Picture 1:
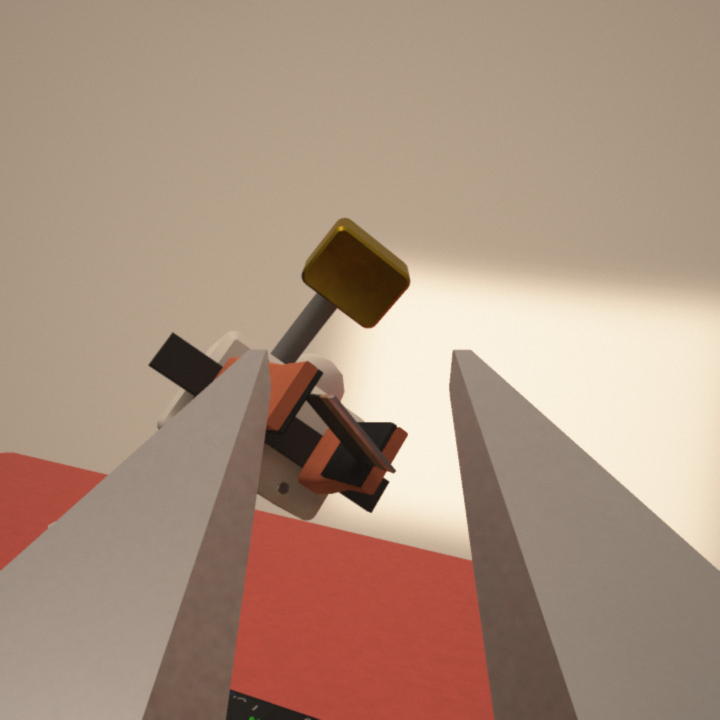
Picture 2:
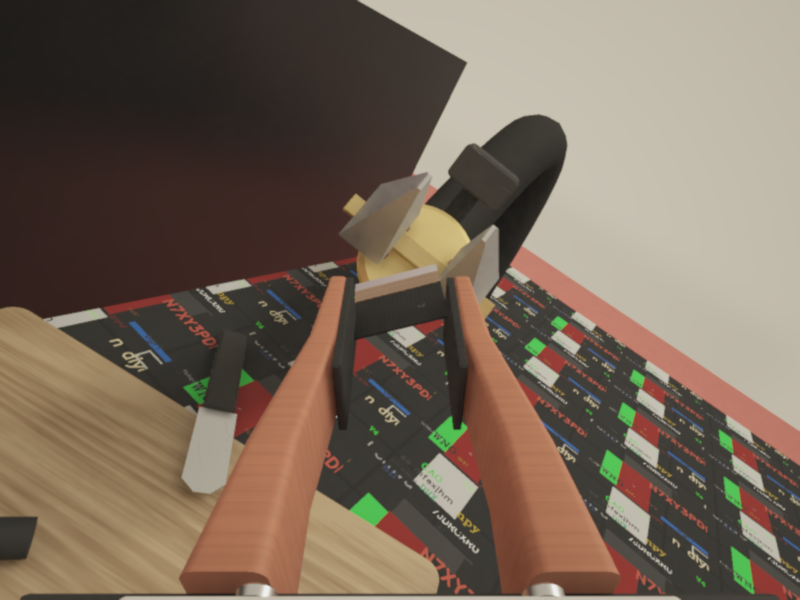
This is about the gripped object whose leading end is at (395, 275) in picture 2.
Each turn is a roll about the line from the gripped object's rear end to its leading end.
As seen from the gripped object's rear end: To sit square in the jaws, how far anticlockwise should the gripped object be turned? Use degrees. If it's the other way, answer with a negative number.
-15
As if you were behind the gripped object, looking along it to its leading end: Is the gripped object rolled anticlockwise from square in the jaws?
yes
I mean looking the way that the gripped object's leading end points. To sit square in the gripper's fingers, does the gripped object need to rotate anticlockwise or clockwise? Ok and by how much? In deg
clockwise, 15°
